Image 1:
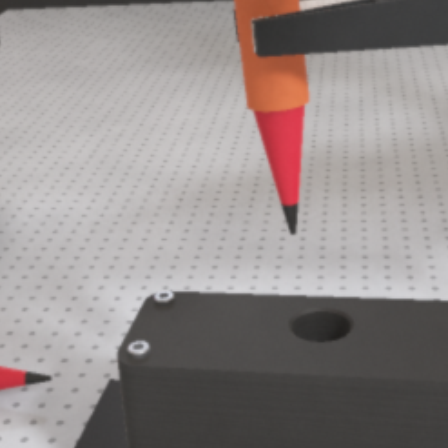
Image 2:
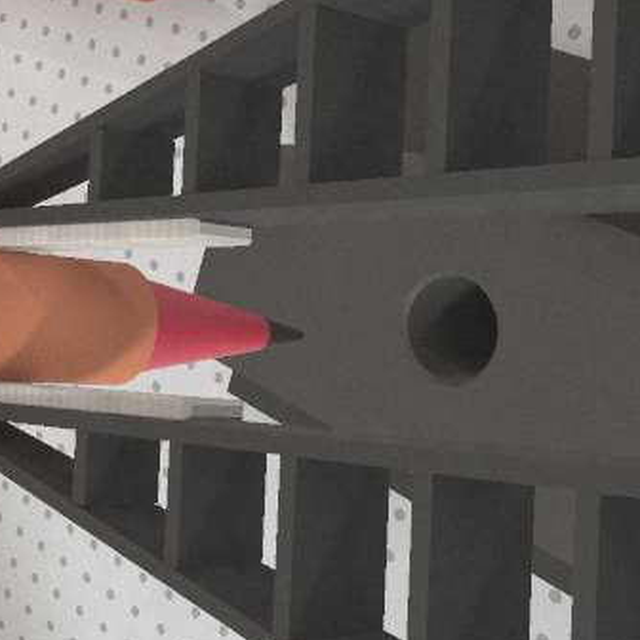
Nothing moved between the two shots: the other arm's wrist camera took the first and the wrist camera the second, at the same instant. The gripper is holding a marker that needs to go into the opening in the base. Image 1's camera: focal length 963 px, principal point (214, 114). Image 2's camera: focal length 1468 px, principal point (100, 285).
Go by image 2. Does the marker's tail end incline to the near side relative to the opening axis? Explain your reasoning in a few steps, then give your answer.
Leading end at (299, 335)
30 mm back along its center line: (127, 324)
If it were straight, that would be at (134, 346)
The difference has a component of 6.2 px to the far side
At about 5.93 px/mm, that's 6.2 / 5.93 = 1.0 mm
Its tail end leans asin(1.0 / 30) = 2° that way, so its leading end points to the near side
Answer: No

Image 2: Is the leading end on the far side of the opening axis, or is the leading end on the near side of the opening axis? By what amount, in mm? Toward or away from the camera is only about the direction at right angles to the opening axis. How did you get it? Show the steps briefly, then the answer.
Image 2: leading end at (299, 335), opening at (448, 328)
Image 1: leading end at (293, 233), opening at (321, 324)
Let g be the gap along the axis, d the offset away from image 2's camera, and s the offset downward in image 2
s ≈ -0.3 mm
In image 2 it looks 19.0 mm out along the axis: 0.56 g + 0.83 d = 19.0
In image 1 it looks 21.0 mm out along the axis: 0.86 g - 0.17 d - 0.48 s = 21.0
Solving: g = 25.4 mm, d = 5.8 mm
Answer: Far side, 5.8 mm

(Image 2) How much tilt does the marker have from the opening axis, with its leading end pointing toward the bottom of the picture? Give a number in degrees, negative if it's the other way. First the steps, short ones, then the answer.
Leading end at (299, 335)
30 mm back along its center line: (127, 324)
If it were straight, that would be at (134, 346)
The difference has a component of 22.7 px toward the top of the picture
At about 8.56 px/mm, that's 22.7 / 8.56 = 2.7 mm
Its tail end leans asin(2.7 / 30) = 5° that way, so its leading end points toward the bottom of the picture
Answer: +5
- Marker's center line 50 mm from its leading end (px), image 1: (269, 24)
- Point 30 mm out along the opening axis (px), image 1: (316, 211)
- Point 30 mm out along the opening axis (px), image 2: (311, 337)
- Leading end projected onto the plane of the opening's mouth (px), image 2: (413, 328)
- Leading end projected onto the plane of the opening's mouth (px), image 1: (298, 328)

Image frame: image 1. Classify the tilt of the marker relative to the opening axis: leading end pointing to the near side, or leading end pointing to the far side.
Near side
